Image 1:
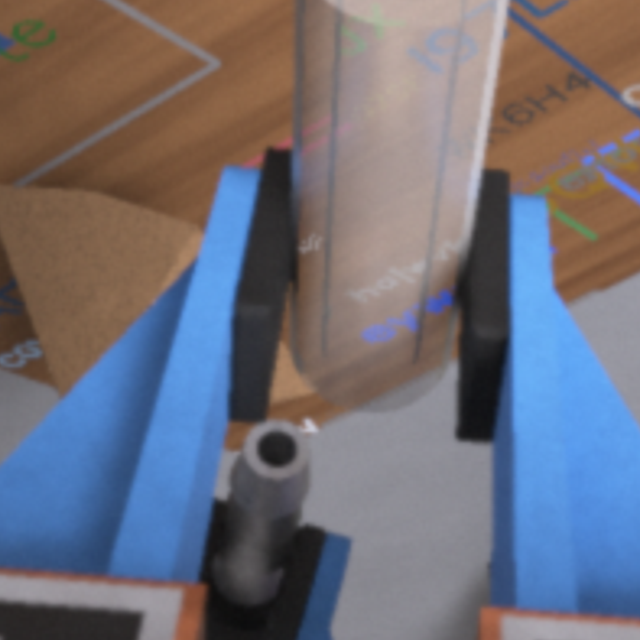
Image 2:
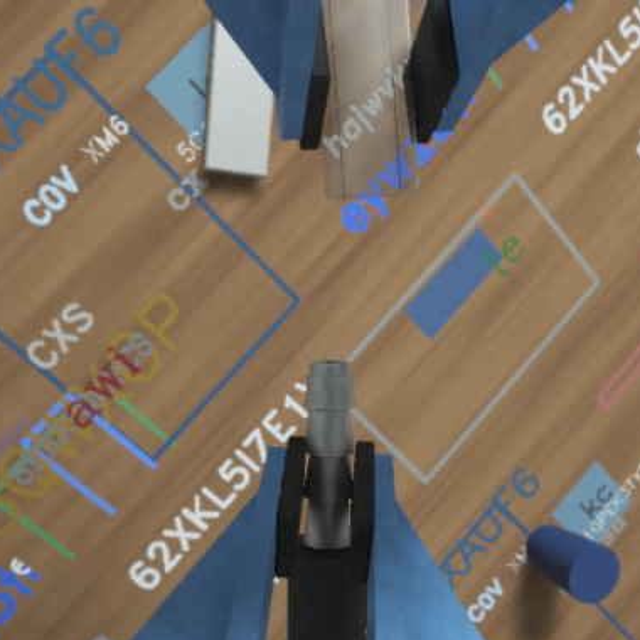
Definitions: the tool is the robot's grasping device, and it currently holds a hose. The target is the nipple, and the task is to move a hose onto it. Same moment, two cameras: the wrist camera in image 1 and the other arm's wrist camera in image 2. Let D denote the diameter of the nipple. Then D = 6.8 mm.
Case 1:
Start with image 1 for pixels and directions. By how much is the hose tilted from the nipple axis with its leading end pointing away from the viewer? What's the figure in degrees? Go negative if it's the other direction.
1
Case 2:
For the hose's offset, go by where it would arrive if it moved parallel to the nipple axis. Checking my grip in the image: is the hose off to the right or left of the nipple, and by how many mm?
Right, 5 mm
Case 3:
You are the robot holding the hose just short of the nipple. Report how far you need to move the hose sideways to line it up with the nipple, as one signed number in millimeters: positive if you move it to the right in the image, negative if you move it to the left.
-5 mm
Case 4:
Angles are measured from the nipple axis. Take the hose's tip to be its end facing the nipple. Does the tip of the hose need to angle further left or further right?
Further left
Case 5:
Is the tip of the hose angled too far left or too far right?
Too far right
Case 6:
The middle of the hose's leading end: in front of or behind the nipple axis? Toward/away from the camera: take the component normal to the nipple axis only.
in front
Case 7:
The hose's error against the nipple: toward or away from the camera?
Toward
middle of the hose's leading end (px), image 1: [371, 341]
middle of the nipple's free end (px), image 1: [277, 448]
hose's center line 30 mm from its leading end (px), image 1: [394, 81]
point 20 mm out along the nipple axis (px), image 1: [305, 322]
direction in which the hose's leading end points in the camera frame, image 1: [-0.11, 0.62, 0.78]
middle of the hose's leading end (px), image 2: [372, 196]
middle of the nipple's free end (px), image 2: [330, 362]
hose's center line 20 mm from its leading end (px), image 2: [360, 26]
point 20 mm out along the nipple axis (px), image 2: [332, 204]
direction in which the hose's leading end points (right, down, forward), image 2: [0.08, 0.98, 0.20]
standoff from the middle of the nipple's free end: 21 mm
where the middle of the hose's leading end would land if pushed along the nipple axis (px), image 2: [369, 363]
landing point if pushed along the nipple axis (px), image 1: [334, 472]
